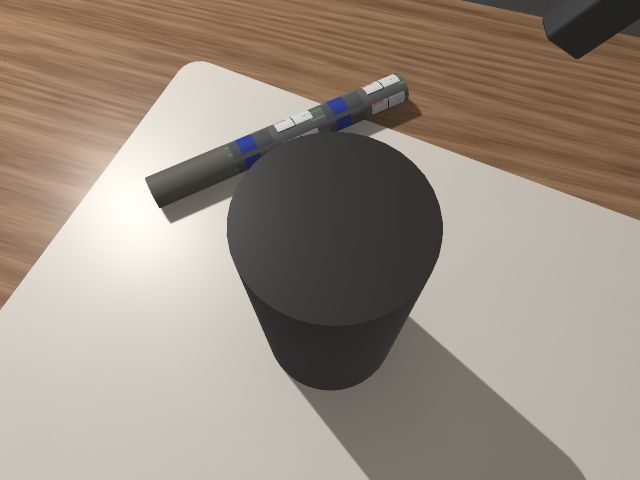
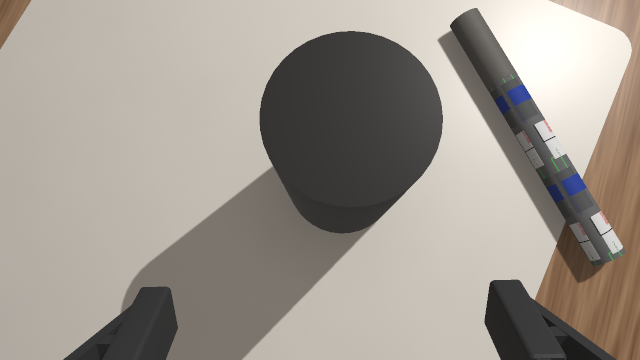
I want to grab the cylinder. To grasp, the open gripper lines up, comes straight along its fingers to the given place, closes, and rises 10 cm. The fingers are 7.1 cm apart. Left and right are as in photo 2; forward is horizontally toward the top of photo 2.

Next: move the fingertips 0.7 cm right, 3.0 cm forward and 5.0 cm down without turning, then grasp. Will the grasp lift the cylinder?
No.

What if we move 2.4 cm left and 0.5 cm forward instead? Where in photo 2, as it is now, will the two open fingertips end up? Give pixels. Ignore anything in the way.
(73, 283) and (379, 277)

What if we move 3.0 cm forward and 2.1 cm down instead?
(203, 191) and (456, 185)

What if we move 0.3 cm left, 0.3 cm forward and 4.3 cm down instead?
(209, 287) and (433, 283)

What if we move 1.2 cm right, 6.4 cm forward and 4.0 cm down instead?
(259, 100) and (473, 95)

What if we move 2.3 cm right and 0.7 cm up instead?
(269, 310) and (603, 304)

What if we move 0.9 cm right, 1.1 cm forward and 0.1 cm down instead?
(215, 258) and (518, 251)

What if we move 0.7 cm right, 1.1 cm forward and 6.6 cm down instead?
(253, 264) and (447, 260)
